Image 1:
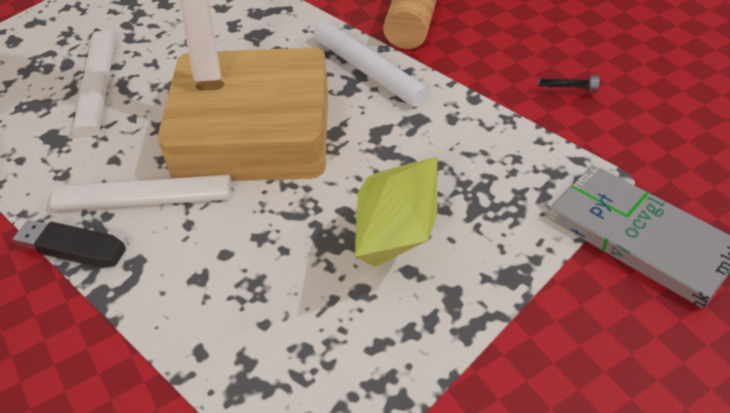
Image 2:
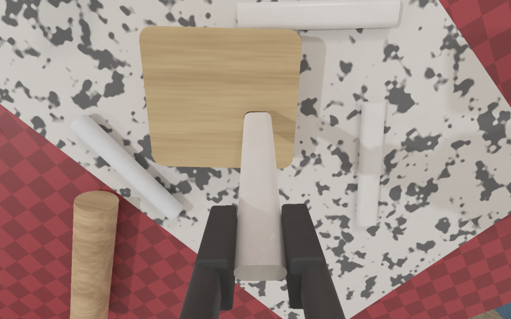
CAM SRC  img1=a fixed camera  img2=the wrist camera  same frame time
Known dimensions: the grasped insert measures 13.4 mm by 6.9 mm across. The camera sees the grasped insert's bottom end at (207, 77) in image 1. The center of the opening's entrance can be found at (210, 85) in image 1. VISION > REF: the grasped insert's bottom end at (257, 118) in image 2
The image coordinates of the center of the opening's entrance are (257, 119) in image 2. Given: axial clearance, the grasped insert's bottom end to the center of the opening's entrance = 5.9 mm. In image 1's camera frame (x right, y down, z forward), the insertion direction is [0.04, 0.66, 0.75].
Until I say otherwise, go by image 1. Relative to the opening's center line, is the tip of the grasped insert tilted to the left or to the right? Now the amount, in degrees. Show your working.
Tip at (207, 77)
30 mm back along its center line: (197, 17)
If it were straight, that would be at (194, 26)
The difference has a component of 4.5 px to the right
At about 2.2 px/mm, that's 4.5 / 2.2 = 2.0 mm
Its tail end leans asin(2.0 / 30) = 4° that way, so its tip points to the left
So: Left, 4°

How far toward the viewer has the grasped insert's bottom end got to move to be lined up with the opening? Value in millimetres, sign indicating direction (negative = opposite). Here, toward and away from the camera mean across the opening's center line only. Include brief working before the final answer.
Image 1: tip at (207, 77), opening at (210, 85)
Image 2: tip at (257, 118), opening at (257, 119)
Let g be the gap along the axis, d the offset away from image 1's camera, and s the offset to the right in image 1
s ≈ -0.4 mm
In image 1 it looks 3.8 mm out along the axis: 0.79 g + 0.62 d = 3.8
In image 2 it looks -0.2 mm out along the axis: 0.21 g + 0.95 d + 0.21 s = -0.2
Solving: g = 5.9 mm, d = -1.4 mm
So: -1.4

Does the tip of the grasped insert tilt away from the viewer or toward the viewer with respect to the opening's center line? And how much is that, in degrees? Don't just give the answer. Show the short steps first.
Tip at (207, 77)
30 mm back along its center line: (197, 17)
If it were straight, that would be at (194, 26)
The difference has a component of 9.6 px away from the viewer
At about 1.24 px/mm, that's 9.6 / 1.24 = 7.7 mm
Its tail end leans asin(7.7 / 30) = 15° that way, so its tip points toward the viewer
So: Toward, 15°

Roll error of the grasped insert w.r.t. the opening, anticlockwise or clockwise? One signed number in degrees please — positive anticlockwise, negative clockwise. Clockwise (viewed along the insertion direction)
3
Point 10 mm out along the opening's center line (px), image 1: (206, 69)
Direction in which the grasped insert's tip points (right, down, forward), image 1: [0.05, 0.84, 0.54]
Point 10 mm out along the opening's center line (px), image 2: (257, 123)
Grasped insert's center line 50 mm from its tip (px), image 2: (258, 186)
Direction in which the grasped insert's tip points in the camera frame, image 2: [0.00, -0.59, 0.81]
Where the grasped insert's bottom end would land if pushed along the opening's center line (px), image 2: (257, 116)
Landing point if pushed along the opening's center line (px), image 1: (209, 87)

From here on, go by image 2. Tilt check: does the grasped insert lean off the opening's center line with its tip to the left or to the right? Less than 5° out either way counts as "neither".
neither

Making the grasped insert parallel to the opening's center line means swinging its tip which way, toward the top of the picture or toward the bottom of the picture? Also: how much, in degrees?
Down, 15°

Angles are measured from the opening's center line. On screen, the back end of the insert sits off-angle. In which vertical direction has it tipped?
Down
